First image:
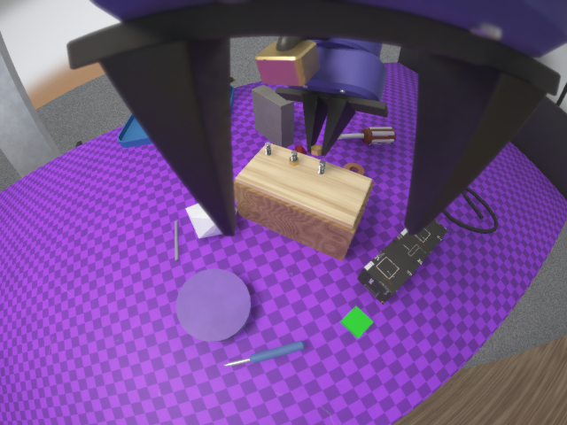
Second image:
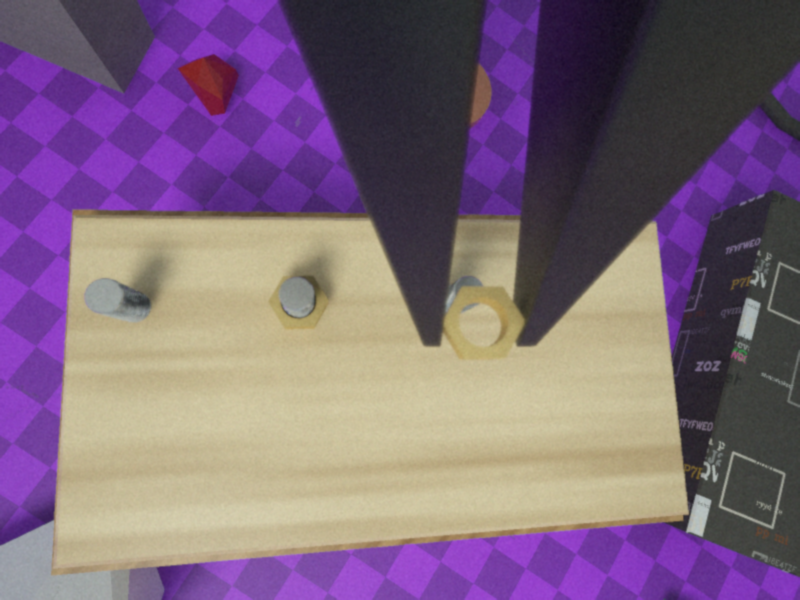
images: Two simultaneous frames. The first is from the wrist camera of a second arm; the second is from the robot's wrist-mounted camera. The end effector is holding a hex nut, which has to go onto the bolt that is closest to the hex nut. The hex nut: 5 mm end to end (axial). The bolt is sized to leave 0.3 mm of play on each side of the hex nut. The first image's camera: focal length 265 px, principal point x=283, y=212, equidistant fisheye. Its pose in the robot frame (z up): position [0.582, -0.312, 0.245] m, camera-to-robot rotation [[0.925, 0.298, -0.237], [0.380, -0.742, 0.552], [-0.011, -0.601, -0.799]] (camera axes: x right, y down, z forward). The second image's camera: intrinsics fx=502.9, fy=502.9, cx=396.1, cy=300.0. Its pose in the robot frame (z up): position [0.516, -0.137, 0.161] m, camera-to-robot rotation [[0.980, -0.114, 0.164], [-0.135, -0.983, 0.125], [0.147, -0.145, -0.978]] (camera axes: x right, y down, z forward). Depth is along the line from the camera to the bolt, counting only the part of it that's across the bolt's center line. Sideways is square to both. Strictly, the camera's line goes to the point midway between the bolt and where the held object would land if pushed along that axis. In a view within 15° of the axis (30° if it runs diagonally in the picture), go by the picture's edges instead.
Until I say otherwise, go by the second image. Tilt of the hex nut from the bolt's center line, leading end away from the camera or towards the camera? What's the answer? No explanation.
Away

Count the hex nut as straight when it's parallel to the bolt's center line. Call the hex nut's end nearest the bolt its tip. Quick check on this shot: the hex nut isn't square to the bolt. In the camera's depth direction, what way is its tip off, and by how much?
Away from the camera, 8°

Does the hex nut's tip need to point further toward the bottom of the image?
No

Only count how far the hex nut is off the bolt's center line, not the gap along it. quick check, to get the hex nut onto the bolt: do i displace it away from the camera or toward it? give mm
away from the camera, 6.6 mm

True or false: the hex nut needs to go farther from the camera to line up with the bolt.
True
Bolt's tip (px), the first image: x=322, y=162
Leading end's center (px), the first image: x=316, y=152
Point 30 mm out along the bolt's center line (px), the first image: x=325, y=137
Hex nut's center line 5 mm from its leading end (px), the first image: x=316, y=147
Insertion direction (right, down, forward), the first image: [0.01, 0.60, 0.80]
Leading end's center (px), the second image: x=477, y=325
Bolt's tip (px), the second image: x=469, y=291
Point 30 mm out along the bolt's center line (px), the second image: x=542, y=250
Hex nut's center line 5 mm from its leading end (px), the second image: x=483, y=322
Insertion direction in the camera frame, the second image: [-0.15, 0.15, 0.98]
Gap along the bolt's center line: 16.0 mm
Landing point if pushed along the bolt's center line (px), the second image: x=449, y=334
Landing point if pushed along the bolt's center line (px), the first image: x=315, y=165
